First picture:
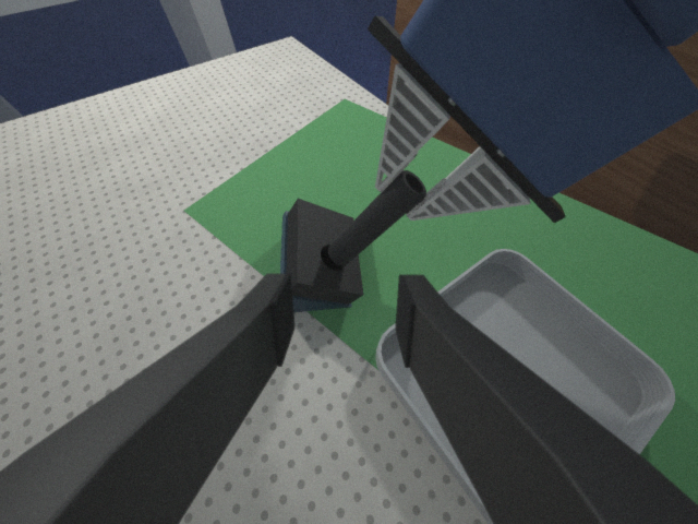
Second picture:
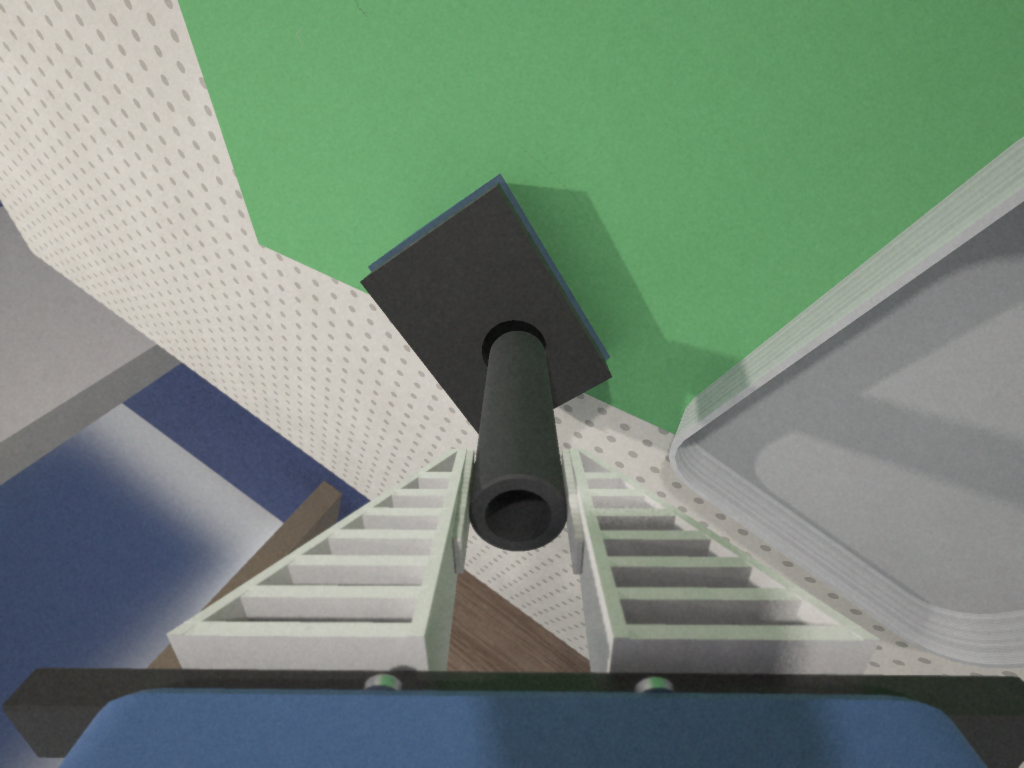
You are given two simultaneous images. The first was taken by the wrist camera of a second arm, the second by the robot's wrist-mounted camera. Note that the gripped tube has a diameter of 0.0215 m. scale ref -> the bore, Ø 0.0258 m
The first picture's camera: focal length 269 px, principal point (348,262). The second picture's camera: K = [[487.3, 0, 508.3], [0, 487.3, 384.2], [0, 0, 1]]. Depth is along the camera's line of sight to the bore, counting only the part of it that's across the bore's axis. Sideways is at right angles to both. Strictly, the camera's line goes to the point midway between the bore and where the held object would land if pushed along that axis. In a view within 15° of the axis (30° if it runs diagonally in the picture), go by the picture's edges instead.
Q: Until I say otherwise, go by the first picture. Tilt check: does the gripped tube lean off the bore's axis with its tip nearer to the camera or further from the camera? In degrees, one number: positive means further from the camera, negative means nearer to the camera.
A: 0
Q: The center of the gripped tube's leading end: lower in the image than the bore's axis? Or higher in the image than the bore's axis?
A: Lower
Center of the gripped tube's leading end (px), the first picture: (339,254)
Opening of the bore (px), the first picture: (333,257)
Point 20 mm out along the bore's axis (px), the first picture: (346,245)
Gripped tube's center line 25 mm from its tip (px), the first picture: (355,238)
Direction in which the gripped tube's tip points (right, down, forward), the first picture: [-0.54, 0.47, 0.70]
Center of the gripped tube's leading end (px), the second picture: (517,357)
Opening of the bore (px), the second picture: (514,351)
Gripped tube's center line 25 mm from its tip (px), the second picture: (517,386)
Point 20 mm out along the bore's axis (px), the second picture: (514,372)
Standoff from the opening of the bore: 6.8 mm
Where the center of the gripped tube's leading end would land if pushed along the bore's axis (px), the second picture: (517,350)
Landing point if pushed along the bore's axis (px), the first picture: (335,258)
